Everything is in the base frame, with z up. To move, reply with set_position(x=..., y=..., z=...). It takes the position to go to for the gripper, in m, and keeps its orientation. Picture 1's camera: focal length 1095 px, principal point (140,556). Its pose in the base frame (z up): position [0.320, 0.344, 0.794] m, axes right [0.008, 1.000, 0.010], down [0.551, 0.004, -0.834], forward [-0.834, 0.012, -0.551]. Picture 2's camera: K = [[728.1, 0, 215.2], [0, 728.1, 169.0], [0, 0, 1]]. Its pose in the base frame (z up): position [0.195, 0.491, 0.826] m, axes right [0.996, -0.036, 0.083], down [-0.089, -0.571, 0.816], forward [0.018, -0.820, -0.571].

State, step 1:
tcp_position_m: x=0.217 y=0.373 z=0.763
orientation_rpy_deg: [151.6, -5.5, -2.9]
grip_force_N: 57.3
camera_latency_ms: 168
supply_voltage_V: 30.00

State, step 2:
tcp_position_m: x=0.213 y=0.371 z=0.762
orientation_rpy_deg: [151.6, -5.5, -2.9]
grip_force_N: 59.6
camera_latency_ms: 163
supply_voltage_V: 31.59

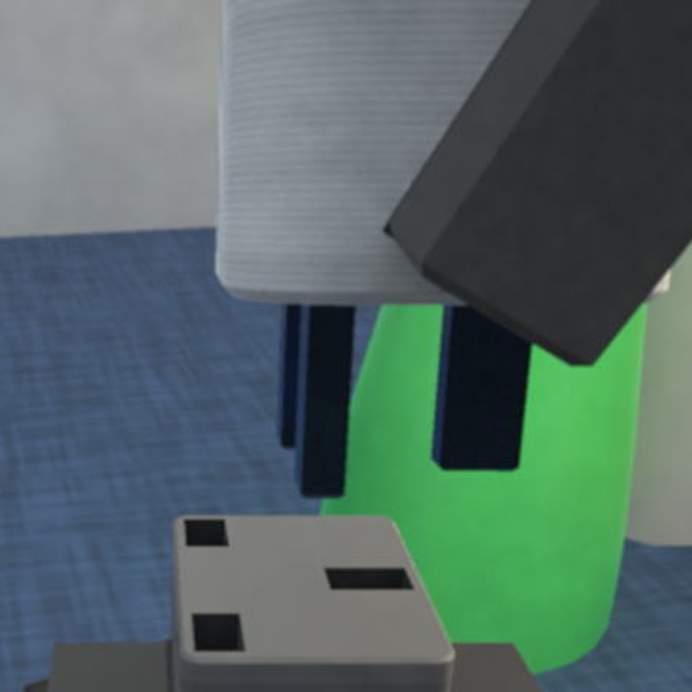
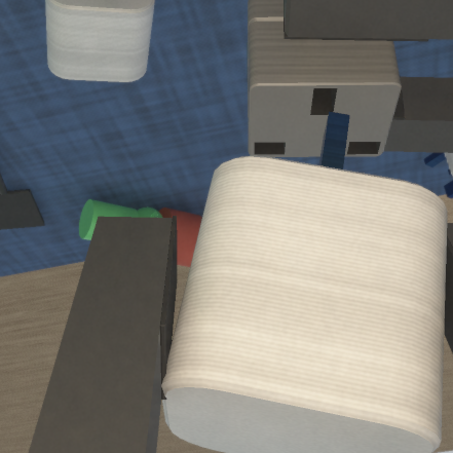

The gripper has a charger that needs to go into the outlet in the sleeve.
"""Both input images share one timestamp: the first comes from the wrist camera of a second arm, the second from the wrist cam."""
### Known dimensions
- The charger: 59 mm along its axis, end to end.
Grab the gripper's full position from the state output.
x=0.213 y=0.371 z=0.762

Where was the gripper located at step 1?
x=0.217 y=0.373 z=0.763

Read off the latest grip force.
59.6 N
